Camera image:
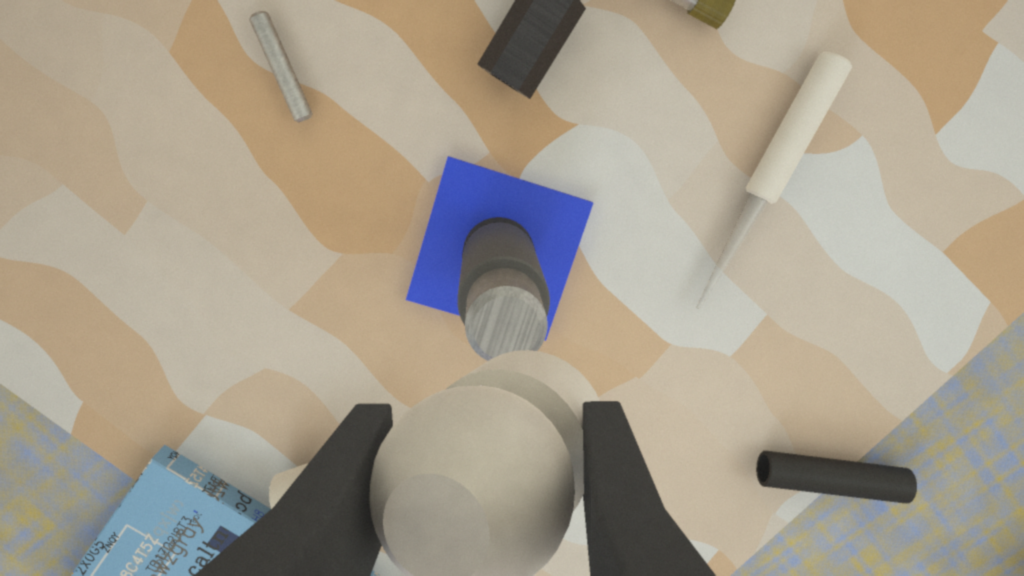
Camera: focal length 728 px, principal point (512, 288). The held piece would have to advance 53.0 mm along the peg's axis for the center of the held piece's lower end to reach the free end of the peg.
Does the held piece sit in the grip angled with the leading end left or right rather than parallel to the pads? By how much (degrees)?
right, 13°
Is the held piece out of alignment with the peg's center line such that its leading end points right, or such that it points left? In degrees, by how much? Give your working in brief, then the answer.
Leading end at (530, 425)
30 mm back along its center line: (468, 492)
If it were straight, that would be at (545, 529)
The difference has a component of 71.5 px left
At about 7.98 px/mm, that's 71.5 / 7.98 = 9.0 mm
Its tail end leans asin(9.0 / 30) = 17° that way, so its leading end points right
=> right, 17°
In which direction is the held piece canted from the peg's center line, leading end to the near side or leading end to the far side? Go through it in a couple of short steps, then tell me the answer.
Leading end at (530, 425)
30 mm back along its center line: (468, 492)
If it were straight, that would be at (545, 529)
The difference has a component of 38.4 px to the near side
At about 7.11 px/mm, that's 38.4 / 7.11 = 5.4 mm
Its tail end leans asin(5.4 / 30) = 10° that way, so its leading end points to the far side
=> far side
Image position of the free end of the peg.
(506, 328)
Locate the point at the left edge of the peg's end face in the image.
(473, 332)
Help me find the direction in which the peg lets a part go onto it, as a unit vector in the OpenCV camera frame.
[-0.04, -0.25, 0.97]
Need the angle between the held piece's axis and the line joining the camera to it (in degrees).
22°
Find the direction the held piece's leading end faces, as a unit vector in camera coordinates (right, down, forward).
[0.28, -0.10, 0.95]
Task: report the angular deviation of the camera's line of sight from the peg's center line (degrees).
18°
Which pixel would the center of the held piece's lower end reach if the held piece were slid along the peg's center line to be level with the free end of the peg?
(515, 328)
